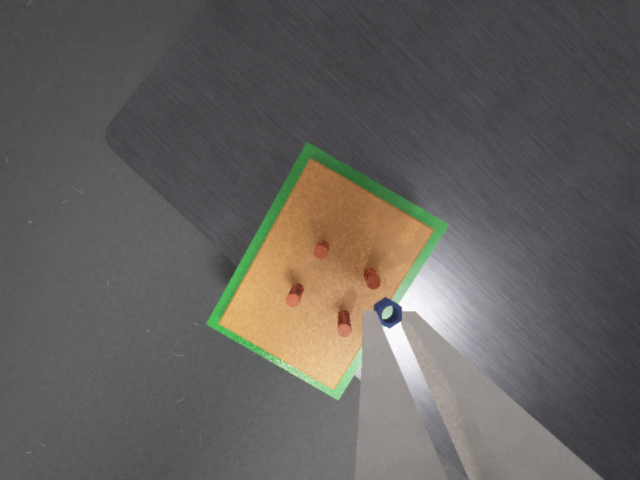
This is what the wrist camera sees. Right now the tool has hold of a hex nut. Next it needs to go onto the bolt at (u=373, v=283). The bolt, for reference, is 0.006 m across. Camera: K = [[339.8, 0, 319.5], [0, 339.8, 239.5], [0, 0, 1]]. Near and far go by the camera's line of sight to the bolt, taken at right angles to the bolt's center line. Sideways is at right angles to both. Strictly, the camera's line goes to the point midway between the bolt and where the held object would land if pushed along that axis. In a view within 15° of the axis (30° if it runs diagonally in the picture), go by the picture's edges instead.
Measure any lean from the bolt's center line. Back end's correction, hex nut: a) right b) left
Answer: b
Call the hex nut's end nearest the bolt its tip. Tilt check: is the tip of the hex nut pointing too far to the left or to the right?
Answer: left
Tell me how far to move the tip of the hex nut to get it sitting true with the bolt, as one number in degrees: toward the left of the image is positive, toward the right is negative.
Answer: -14°
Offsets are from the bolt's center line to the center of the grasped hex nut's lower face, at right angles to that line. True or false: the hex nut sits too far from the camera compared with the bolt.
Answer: True
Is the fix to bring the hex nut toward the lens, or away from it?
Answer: Toward the lens, 9 mm.
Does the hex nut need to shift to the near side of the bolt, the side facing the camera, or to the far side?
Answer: near
